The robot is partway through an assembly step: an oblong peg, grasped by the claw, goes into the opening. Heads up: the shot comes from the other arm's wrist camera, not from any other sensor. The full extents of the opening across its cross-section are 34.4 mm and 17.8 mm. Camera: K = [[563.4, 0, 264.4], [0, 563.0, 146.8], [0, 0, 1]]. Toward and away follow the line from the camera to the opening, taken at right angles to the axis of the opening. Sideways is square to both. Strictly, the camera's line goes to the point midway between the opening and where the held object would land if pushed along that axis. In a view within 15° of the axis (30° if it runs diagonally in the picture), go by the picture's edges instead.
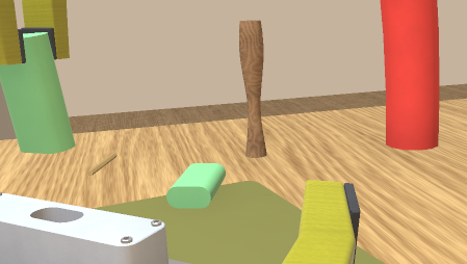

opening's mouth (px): [56, 214]
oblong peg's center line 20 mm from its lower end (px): [38, 112]
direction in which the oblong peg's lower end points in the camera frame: [0.12, 0.94, 0.33]
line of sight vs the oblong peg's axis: 75 degrees
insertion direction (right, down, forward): [0.04, 0.97, 0.25]
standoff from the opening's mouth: 41 mm
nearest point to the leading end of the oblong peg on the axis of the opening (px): [47, 145]
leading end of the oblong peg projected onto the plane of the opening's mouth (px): [57, 217]
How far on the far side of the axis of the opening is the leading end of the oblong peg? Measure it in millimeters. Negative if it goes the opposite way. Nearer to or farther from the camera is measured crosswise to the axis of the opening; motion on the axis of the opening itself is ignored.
-5
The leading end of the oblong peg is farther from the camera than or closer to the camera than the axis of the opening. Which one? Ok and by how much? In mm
5 mm closer
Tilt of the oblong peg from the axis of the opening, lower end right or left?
right
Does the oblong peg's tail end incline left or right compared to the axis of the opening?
left
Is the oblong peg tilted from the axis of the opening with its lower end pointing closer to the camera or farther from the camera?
farther
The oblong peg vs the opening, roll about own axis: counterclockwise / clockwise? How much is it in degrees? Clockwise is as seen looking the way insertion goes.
3 degrees counterclockwise
